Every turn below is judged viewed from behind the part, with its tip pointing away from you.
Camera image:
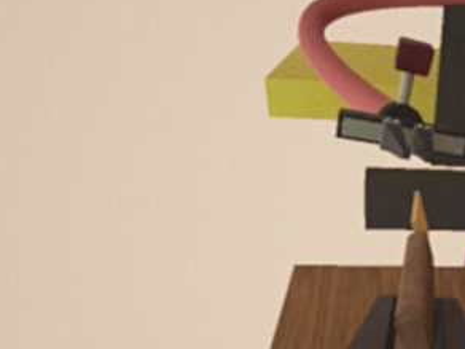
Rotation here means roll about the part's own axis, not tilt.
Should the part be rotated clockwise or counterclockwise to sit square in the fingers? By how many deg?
clockwise, 16°
